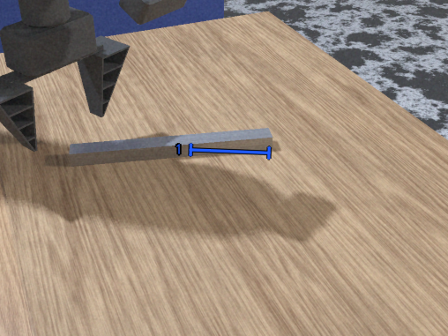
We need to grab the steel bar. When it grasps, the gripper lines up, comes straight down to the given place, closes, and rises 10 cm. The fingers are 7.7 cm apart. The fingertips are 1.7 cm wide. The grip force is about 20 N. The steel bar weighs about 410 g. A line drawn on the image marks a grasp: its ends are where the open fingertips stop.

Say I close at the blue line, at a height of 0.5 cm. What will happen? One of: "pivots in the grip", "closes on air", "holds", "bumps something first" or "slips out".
bumps something first
